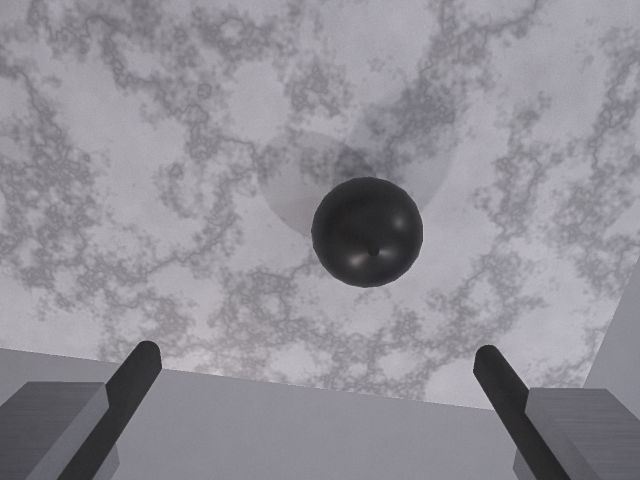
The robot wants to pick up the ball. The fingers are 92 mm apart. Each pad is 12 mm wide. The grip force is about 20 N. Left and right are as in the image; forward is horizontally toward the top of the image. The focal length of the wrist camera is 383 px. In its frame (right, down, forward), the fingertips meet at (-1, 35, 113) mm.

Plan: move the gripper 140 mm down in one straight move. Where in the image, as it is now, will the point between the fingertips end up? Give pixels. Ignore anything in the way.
(319, 228)

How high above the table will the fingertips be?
38 mm

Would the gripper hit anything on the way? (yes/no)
yes

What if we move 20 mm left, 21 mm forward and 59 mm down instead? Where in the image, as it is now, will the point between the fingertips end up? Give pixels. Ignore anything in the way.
(271, 233)

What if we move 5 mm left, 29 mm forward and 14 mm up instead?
(297, 291)

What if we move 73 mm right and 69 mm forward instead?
(622, 114)

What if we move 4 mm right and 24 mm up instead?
(334, 421)

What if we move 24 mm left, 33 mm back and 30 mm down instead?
(258, 385)

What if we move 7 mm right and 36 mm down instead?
(335, 301)

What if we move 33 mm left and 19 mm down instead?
(221, 326)
